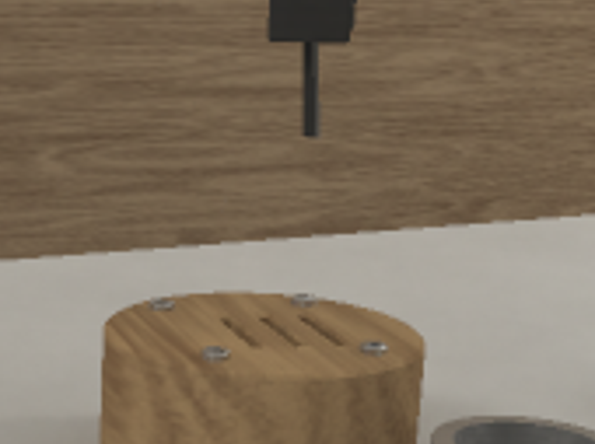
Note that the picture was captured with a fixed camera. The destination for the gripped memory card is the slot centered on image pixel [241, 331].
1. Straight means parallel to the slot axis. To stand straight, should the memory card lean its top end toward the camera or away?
toward

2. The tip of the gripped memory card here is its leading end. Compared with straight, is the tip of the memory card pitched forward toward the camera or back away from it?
The tip is pitched forward toward the camera.

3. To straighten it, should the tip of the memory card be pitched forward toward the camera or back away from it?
The tip should be pitched back away from the camera.

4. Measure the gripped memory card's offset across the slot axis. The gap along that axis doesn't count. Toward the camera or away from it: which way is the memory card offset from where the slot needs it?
Toward

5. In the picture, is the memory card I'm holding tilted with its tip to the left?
No

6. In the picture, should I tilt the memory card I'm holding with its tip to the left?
Yes

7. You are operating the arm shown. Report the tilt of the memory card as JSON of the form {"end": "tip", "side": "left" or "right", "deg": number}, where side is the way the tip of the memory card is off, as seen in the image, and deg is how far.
{"end": "tip", "side": "right", "deg": 4.0}

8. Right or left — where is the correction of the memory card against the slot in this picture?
Left

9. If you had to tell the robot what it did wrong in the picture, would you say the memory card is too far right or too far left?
I'd say it's too far right.
